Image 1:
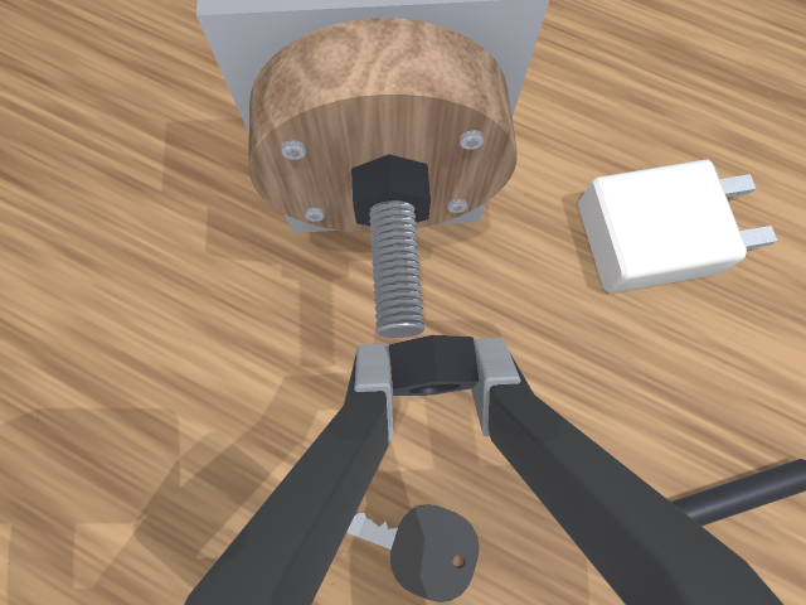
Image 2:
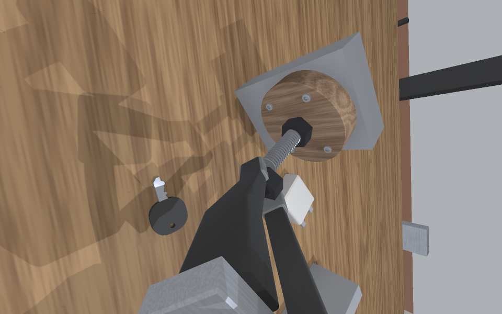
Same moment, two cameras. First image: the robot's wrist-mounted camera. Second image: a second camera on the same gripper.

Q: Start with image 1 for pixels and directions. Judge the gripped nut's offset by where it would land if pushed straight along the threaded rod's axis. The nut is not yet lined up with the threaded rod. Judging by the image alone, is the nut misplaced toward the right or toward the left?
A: Toward the right
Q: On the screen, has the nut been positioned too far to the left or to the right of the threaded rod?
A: It has been positioned too far to the right.
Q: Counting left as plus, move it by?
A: 6.7 mm
